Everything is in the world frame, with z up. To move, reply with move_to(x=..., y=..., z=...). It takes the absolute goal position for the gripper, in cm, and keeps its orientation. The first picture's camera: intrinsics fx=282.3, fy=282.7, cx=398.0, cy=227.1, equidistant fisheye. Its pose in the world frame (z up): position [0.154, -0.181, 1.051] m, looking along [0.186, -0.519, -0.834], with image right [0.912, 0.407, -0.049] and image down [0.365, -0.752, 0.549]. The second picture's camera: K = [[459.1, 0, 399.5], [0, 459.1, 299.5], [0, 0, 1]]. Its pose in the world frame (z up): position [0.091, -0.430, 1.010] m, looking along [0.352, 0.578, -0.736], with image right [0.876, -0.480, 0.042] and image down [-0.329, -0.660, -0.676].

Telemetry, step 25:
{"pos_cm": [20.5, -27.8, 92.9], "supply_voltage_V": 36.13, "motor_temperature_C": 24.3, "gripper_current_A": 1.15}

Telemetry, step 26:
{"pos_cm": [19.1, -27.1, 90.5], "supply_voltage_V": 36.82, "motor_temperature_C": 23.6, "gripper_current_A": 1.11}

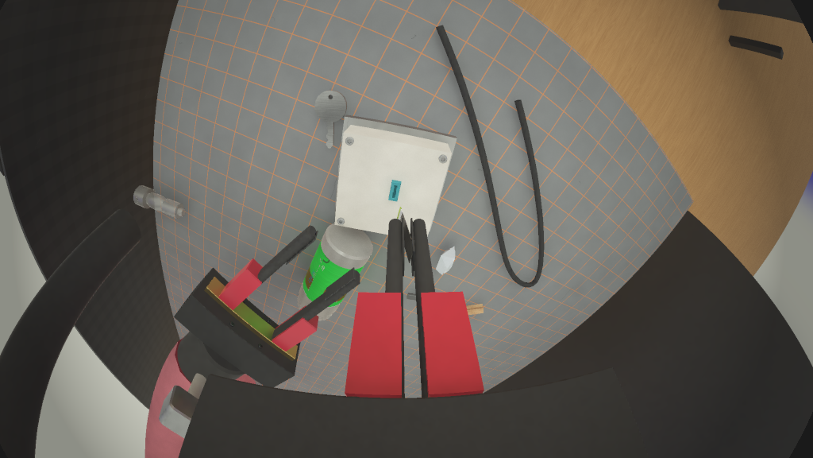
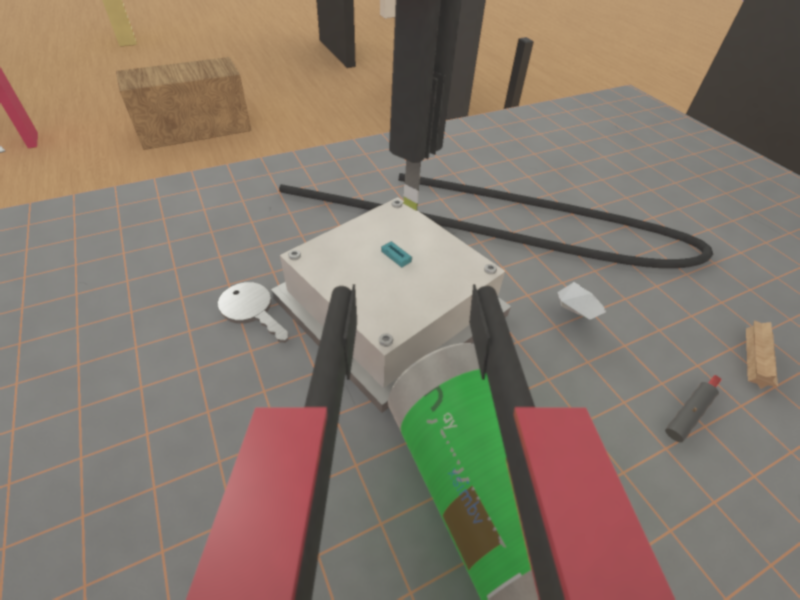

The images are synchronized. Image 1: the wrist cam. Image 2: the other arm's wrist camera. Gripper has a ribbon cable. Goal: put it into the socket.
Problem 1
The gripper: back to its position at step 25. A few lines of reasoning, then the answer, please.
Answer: Now at [19.1, -27.1, 90.5]
Move by [1.4, -0.7, 2.4]
x: 19.1 + 1.4 = 20.5
y: -27.1 - 0.7 = -27.8
z: 90.5 + 2.4 = 92.9
Final answer: move_to(x=20.5, y=-27.8, z=92.9)

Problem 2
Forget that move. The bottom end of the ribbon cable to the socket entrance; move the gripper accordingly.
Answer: move_to(x=18.5, y=-27.0, z=87.9)

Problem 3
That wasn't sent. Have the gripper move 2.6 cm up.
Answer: move_to(x=19.1, y=-27.1, z=93.1)
